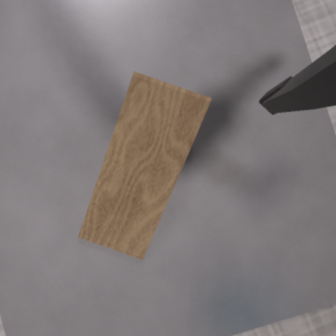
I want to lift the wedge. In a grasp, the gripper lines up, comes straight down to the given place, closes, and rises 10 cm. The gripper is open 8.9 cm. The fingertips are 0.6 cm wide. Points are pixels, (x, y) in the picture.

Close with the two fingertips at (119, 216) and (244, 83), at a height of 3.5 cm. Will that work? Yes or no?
No
